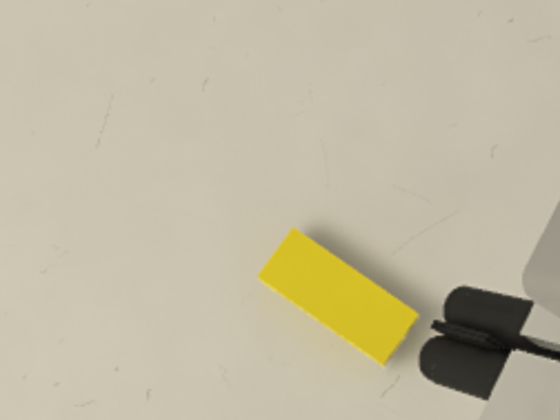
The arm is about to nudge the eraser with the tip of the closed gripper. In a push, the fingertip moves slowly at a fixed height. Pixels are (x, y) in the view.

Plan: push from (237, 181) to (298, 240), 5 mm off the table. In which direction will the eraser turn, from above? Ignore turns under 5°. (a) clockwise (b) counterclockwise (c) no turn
c
